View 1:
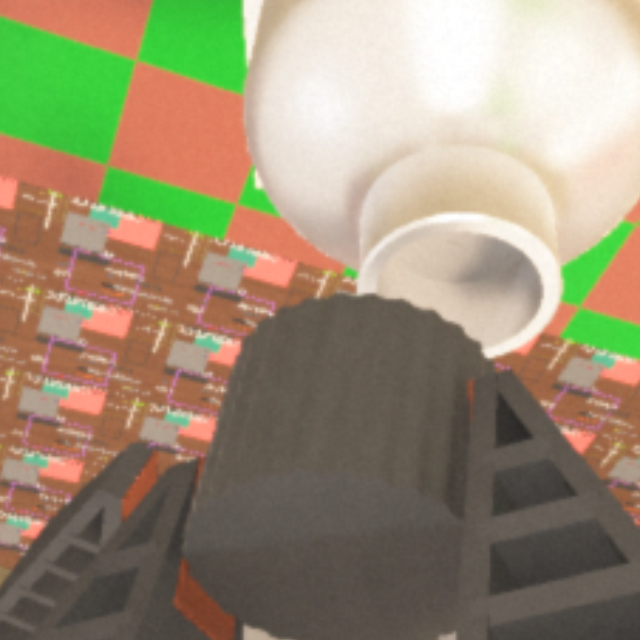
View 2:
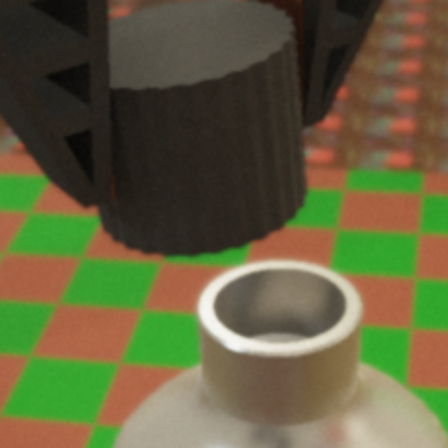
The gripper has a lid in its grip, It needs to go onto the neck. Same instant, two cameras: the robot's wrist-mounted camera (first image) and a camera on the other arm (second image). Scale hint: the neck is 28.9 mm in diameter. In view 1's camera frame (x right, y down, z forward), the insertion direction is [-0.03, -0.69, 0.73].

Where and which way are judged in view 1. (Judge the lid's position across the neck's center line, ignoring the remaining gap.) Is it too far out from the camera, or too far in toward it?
Too far in toward the camera, 2 mm.
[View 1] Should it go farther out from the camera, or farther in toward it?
Farther out from the camera, 2 mm.
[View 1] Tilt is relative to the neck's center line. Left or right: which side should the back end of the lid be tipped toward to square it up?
Right
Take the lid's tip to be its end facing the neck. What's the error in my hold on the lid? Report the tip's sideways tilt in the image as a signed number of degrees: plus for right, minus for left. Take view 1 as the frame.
5°
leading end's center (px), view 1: (367,392)
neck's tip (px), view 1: (459,294)
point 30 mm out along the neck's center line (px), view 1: (464,464)
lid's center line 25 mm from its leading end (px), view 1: (340,558)
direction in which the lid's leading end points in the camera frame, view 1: [0.06, -0.67, 0.74]
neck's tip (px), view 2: (279,303)
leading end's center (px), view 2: (203,201)
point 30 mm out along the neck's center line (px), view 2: (278,144)
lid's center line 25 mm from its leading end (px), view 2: (179,49)
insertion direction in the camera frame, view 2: [0.05, 0.75, 0.65]
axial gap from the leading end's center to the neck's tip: 21 mm
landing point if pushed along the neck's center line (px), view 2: (209,306)
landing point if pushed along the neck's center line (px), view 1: (373,281)
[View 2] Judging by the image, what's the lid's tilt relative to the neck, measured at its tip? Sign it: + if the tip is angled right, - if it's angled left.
5°
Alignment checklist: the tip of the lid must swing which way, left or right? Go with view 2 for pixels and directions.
left
